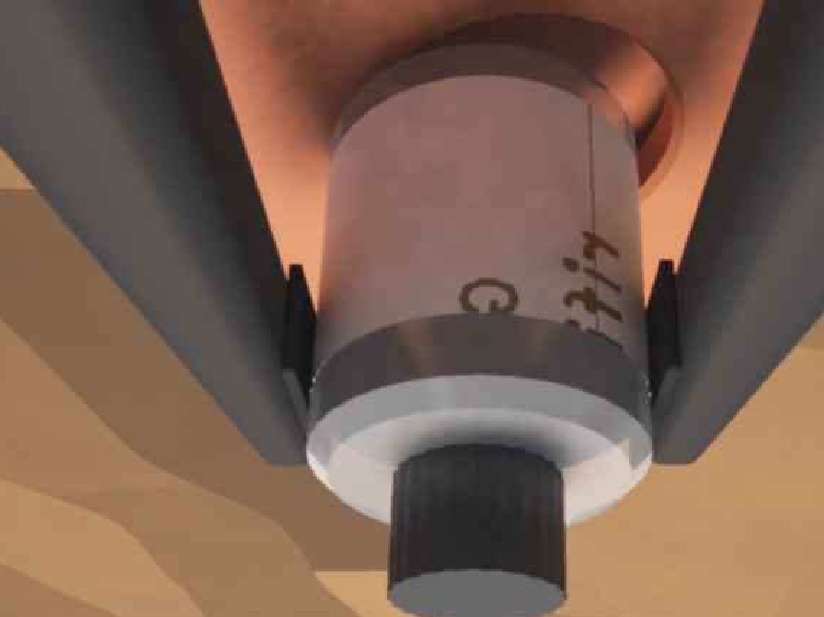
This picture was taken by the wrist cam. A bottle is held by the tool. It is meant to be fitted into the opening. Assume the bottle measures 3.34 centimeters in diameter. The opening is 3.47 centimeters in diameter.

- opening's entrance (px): (518, 151)
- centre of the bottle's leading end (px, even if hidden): (482, 154)
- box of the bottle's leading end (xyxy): [350, 46, 616, 239]
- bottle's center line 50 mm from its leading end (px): (476, 579)
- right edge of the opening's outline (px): (674, 133)
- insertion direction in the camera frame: [-0.04, -0.94, 0.34]
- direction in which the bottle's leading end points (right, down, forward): [0.03, -0.94, 0.35]
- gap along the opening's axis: 1.1 mm
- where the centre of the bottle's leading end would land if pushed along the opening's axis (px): (481, 146)

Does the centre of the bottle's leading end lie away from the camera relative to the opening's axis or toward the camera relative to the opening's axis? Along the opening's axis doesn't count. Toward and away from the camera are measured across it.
toward

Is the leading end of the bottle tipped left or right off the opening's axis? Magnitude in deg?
right, 3.7 degrees

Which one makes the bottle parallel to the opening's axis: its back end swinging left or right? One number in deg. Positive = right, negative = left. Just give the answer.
3.7

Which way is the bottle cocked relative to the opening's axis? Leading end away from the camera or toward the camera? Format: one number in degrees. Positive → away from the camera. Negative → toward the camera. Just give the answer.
0.9

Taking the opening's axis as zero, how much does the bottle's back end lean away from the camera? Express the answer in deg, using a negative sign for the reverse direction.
-0.9
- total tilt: 3.8 degrees
